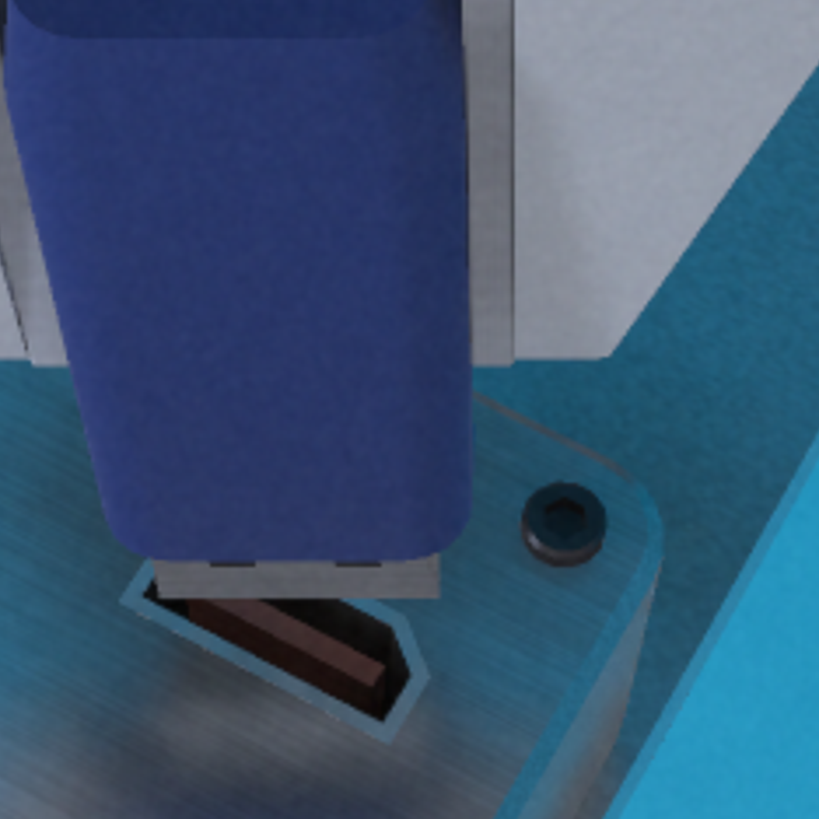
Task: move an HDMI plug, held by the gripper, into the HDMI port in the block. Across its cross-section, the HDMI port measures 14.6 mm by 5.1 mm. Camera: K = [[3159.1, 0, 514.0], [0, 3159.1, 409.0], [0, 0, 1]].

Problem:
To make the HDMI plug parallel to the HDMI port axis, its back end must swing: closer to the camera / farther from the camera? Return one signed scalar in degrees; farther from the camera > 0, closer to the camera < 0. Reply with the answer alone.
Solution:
-2
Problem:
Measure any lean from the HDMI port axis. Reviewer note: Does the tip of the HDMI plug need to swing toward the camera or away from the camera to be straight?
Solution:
The tip needs to swing 2° away from the camera.
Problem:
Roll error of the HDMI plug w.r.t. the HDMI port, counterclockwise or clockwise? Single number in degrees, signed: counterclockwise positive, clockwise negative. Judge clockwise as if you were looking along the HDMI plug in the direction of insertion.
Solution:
28
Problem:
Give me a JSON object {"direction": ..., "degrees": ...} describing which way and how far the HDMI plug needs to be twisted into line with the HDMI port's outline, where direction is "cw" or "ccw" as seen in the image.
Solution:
{"direction": "cw", "degrees": 28}
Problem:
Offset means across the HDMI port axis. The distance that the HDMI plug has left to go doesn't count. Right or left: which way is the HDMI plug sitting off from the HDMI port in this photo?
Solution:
right
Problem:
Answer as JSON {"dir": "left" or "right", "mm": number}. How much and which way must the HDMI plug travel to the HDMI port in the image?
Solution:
{"dir": "left", "mm": 0.8}
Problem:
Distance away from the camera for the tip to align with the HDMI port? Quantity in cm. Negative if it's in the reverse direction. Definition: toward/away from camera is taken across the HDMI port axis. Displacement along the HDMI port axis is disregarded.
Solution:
-0.02
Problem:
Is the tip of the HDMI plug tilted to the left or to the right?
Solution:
The tip is tilted to the right.
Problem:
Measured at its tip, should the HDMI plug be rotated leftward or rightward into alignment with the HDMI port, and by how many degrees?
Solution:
Leftward, 3°
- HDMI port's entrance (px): (285, 621)
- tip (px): (301, 560)
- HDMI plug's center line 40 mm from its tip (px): (242, 95)
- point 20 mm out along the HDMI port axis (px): (284, 446)
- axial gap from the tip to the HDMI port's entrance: 0.71 cm
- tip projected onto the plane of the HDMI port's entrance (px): (300, 618)
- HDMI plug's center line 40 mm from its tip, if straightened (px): (303, 126)
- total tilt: 4 degrees
